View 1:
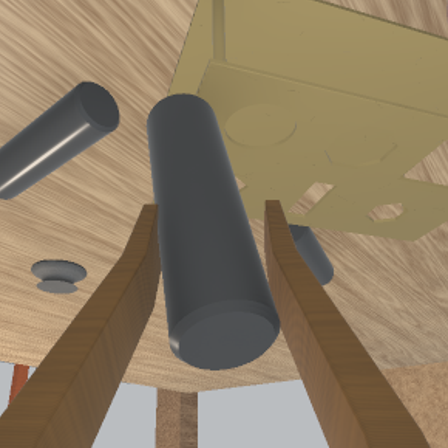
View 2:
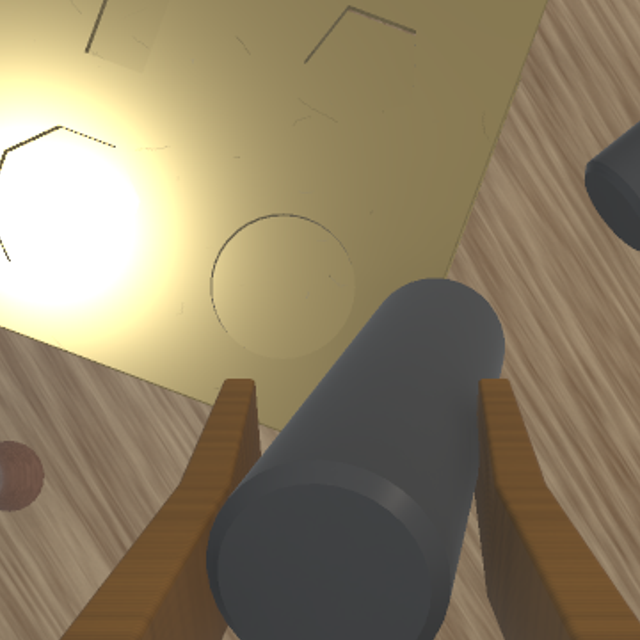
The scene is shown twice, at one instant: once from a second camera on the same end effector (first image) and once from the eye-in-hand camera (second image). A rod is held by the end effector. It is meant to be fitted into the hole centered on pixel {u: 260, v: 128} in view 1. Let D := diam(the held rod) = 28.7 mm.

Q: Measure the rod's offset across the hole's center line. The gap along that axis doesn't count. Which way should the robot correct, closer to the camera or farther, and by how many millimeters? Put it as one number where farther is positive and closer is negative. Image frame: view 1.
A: +12.5 mm
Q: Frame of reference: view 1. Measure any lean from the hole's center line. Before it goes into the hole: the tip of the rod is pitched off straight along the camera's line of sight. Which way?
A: Away from the lens
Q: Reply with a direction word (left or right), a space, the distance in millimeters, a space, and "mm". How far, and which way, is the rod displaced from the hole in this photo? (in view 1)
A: left 33.4 mm
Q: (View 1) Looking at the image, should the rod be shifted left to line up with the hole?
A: No
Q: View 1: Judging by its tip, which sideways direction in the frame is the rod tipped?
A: Left
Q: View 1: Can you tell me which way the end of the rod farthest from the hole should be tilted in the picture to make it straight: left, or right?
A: Left
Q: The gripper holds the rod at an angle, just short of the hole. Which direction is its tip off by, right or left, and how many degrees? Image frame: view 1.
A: Left, 8.9 degrees
